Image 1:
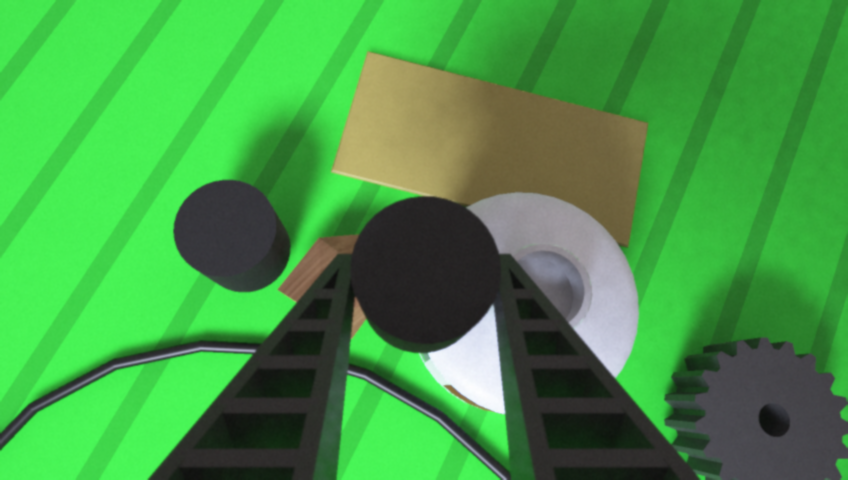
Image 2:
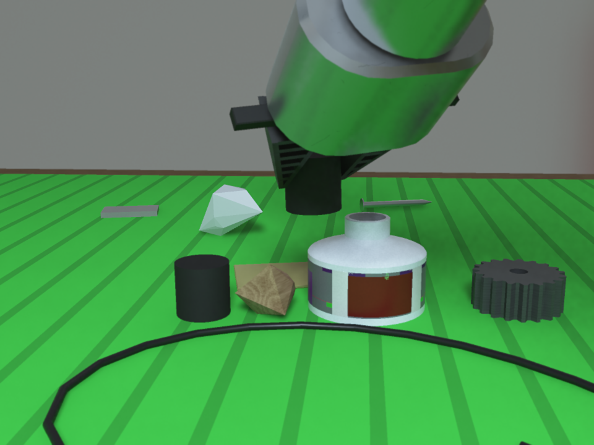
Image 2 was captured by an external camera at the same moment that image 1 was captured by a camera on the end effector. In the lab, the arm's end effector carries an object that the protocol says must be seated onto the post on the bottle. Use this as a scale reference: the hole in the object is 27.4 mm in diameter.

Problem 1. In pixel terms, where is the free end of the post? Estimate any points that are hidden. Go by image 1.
(545, 289)
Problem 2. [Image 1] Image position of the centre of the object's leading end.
(421, 291)
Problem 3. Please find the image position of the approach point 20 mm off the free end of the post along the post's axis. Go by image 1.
(568, 275)
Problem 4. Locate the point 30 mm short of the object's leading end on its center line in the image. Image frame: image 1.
(426, 267)
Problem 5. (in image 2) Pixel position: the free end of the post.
(367, 216)
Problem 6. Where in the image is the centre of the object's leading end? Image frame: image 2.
(313, 209)
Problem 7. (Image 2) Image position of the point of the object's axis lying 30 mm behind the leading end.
(312, 154)
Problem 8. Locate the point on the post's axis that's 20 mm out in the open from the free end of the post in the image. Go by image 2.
(368, 181)
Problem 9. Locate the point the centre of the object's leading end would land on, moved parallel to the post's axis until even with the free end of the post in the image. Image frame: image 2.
(313, 222)
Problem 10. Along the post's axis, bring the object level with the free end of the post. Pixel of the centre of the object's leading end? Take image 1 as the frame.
(419, 296)
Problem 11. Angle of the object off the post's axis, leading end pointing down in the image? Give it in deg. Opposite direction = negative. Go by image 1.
0
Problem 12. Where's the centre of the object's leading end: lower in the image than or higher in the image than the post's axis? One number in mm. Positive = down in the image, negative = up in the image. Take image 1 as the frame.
2.4
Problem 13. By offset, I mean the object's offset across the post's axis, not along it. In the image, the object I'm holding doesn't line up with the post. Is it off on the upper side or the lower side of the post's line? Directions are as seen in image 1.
lower
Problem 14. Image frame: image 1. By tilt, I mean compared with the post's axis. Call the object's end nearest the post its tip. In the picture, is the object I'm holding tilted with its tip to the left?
No
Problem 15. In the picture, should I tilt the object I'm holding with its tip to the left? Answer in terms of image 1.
Yes
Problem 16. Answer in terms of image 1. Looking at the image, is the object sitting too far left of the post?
Yes
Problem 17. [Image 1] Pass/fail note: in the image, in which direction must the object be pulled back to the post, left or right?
Right
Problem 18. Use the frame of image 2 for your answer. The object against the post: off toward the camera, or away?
toward the camera
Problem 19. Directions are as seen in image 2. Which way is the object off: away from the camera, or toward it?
toward
